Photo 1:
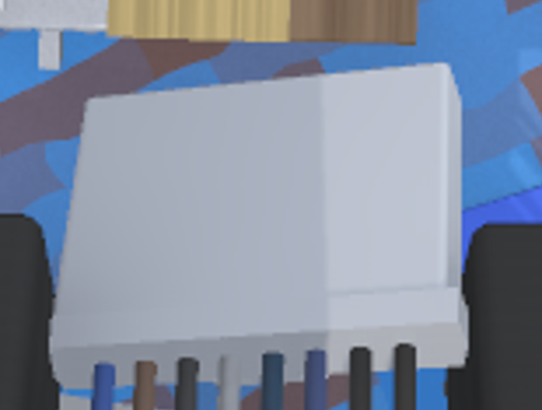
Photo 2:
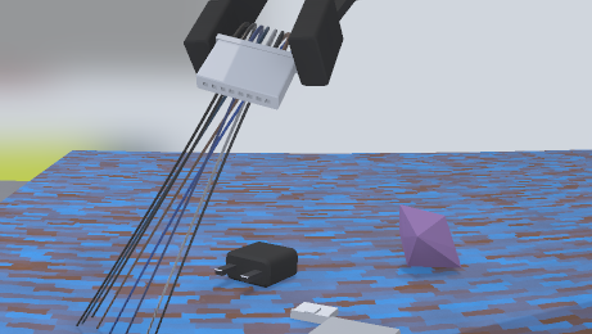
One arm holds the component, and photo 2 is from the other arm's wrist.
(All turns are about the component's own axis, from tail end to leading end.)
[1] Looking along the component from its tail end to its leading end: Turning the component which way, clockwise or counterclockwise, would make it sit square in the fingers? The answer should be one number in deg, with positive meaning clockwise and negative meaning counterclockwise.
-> +17
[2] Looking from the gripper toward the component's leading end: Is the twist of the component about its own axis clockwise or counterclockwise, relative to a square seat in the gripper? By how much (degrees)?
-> 17° counterclockwise
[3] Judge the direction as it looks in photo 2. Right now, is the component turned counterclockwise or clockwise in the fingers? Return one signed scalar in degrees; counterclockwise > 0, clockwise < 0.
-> -17
